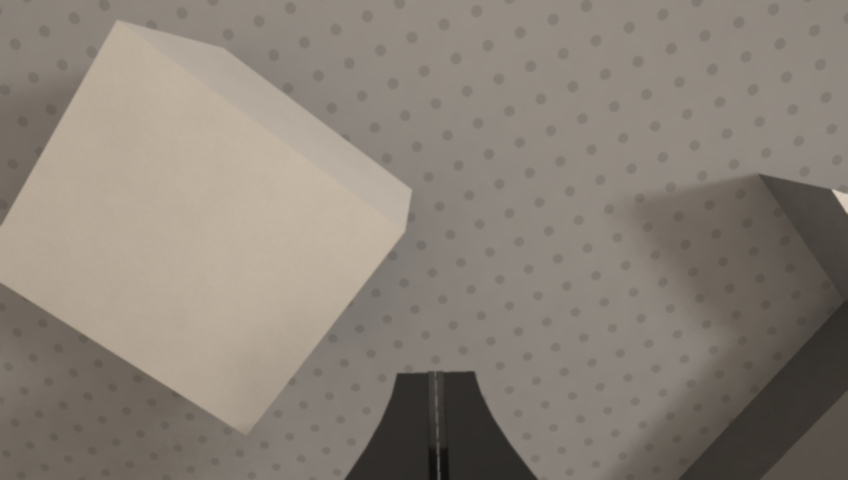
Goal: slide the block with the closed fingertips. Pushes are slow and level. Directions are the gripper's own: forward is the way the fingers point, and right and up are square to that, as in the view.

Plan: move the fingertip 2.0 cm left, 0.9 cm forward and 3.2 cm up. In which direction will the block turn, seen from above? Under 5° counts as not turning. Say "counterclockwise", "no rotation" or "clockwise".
counterclockwise

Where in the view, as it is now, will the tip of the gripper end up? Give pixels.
(338, 254)

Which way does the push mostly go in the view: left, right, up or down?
up

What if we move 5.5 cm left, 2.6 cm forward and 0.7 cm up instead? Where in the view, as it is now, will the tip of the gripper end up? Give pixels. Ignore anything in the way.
(232, 304)
